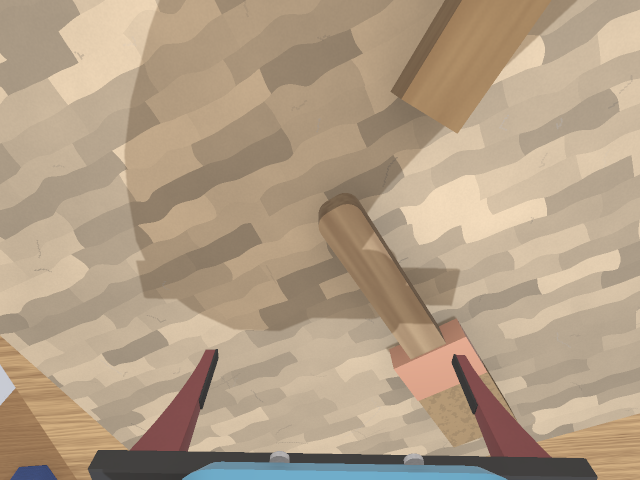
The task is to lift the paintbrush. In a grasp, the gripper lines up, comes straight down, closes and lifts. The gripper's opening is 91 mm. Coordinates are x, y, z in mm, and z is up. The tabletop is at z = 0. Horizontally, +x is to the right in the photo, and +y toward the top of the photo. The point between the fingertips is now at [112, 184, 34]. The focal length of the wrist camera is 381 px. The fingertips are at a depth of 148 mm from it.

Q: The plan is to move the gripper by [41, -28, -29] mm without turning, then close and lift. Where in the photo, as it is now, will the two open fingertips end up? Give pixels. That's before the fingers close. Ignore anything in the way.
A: [323, 353] and [508, 357]

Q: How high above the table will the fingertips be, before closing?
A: 5 mm

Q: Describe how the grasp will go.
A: It's held firmly, and lifts cleanly.
